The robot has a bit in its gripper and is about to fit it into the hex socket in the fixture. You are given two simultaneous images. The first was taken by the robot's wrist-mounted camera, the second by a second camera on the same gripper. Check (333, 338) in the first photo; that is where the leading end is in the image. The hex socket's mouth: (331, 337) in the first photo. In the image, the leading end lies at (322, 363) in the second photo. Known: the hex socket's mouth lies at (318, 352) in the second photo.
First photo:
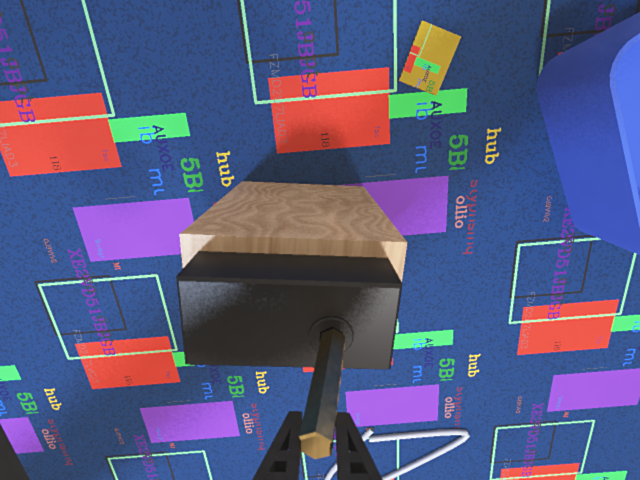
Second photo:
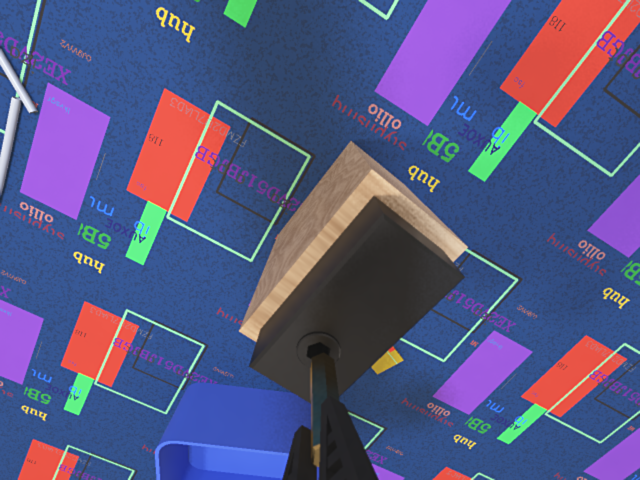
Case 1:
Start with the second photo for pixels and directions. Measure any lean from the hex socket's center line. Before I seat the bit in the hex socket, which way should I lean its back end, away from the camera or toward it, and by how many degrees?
Away from the camera, by 9 degrees.

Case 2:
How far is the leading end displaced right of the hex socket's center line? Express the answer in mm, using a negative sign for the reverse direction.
+1.3

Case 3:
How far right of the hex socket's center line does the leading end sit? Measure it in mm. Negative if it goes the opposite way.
+1.3

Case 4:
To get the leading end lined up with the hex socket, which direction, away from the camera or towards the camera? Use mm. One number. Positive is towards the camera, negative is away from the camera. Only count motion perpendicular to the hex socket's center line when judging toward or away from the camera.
+1.5

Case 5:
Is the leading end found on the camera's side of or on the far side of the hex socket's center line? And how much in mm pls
far side, 1.5 mm

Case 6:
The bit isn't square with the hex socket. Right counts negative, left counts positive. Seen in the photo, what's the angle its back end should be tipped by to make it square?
3°

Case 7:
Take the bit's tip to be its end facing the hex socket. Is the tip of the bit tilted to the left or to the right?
The tip is tilted to the left.
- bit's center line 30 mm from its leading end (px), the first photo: (318, 429)
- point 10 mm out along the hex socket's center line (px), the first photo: (333, 359)
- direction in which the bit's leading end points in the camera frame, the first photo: [0.14, -0.37, 0.92]
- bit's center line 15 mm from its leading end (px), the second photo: (324, 395)
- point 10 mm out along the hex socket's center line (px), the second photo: (317, 376)
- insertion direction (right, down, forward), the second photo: [0.02, -0.36, 0.93]
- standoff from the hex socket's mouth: 3.0 mm
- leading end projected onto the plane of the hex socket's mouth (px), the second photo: (322, 356)
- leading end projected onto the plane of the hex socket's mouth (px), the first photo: (332, 332)
